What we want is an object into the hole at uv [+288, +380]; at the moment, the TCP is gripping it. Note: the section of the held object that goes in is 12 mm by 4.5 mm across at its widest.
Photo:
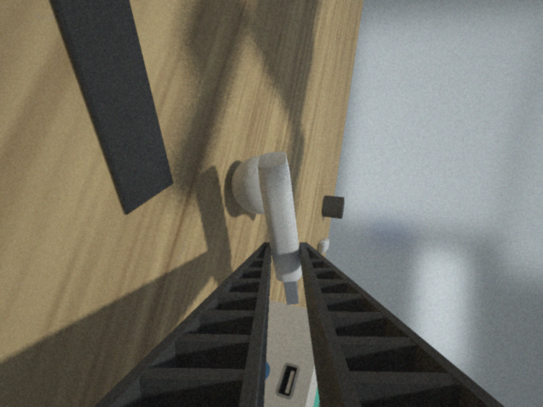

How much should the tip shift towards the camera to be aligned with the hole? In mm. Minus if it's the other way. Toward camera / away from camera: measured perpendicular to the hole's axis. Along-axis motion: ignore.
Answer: +8.2
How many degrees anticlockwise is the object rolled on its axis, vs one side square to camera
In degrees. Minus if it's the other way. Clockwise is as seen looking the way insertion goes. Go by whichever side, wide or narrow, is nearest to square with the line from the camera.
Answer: -4
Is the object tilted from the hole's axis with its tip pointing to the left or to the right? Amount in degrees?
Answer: Right, 5 degrees
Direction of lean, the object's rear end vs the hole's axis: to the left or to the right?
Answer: Left
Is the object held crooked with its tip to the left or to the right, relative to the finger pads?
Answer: Right
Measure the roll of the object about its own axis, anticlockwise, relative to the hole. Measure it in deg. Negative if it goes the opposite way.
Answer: +18
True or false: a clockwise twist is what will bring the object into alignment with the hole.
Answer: True
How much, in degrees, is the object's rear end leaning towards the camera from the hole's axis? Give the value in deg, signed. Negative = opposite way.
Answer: -1
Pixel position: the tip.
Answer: [292, 292]
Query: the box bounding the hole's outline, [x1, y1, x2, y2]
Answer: [277, 364, 297, 397]
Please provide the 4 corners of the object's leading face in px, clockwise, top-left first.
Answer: [286, 282], [297, 281], [299, 304], [286, 305]
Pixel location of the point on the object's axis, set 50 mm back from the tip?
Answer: [273, 170]
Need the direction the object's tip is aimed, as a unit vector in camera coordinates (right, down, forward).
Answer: [0.14, 0.88, 0.44]
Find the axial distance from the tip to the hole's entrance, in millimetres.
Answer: 42.5 mm
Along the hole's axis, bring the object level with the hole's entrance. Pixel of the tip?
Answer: [294, 361]
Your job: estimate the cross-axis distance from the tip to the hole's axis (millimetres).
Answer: 8.7 mm
